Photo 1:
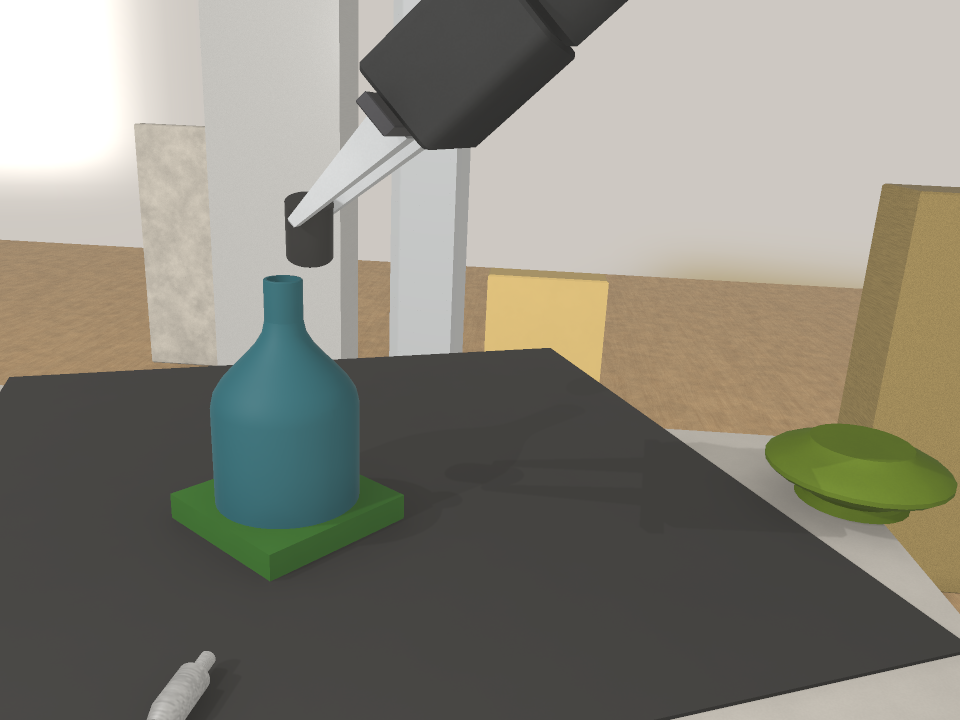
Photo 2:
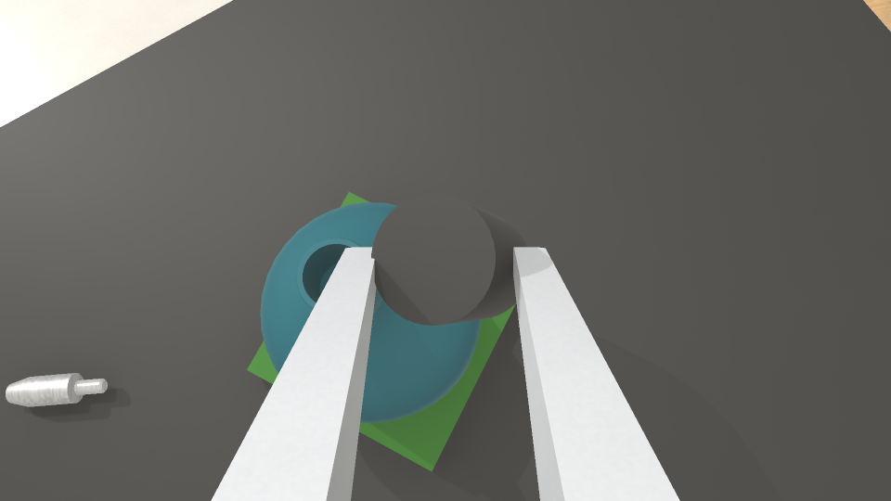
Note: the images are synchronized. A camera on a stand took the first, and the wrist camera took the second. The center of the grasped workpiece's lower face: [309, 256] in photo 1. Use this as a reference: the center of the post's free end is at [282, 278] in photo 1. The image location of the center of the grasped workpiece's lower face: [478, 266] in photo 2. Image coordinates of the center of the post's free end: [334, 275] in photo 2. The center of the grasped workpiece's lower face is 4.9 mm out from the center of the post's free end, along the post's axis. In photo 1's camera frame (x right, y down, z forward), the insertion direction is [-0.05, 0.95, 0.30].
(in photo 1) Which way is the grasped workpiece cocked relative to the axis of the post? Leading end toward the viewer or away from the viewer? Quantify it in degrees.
Away, 20°
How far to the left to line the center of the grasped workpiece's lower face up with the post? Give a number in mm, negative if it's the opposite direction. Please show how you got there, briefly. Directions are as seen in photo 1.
Leading end at [309, 256], post at [282, 278]
Gap along the axis ≈ 4.9 mm
Pushed straight on, it lands at [310, 266]
Its miss has a component of 27.5 px to the right
Scale that way ≈ 2.25 px/mm
Offset = 27.5 / 2.25 = 12.2 mm
=> 12.2
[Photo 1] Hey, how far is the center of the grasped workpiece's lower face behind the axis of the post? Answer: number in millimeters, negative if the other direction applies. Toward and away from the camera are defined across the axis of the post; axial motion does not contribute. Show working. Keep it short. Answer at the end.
Photo 1: leading end at [309, 256], post at [282, 278]
Photo 2: leading end at [478, 266], post at [334, 275]
Let g be the gap along the axis, d the offset away from photo 1's camera, and s the offset to the right in photo 1
s ≈ 12.2 mm
In photo 1 it looks 10.5 mm out along the axis: 0.98 g + 0.21 d = 10.5
In photo 2 it looks -21.2 mm across the axis (down is positive): -0.92 d + 0.38 s = -21.2
Solving: g = 4.7 mm, d = 28.1 mm
=> 28.1
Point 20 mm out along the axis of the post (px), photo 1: [281, 233]
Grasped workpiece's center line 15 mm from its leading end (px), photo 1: [309, 227]
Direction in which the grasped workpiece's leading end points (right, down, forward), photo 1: [-0.11, 0.80, 0.59]
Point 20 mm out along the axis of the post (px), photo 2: [313, 256]
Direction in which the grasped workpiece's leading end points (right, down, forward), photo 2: [0.33, 0.06, 0.94]
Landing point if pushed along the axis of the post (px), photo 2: [477, 270]
